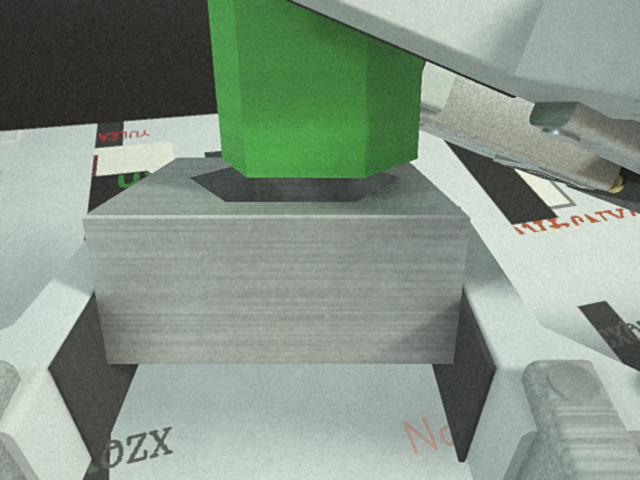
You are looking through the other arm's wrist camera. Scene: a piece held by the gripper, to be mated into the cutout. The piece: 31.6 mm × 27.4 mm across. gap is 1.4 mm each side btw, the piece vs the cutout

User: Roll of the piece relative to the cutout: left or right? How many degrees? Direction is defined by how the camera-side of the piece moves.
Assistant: 7.5° left
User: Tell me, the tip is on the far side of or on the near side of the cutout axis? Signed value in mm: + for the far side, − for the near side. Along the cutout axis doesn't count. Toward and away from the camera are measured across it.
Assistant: -0.7
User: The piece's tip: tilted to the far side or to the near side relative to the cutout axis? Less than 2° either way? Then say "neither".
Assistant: neither
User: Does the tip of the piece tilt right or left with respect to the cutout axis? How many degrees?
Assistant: 1.4° right
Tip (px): [317, 159]
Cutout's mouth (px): [295, 177]
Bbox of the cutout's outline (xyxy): [193, 161, 396, 202]
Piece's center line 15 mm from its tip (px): [315, 58]
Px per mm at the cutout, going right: 6.1
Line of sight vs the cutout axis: 77.6°
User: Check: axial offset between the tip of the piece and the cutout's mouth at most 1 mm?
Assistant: No
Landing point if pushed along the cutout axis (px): [317, 178]
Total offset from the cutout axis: 3.7 mm
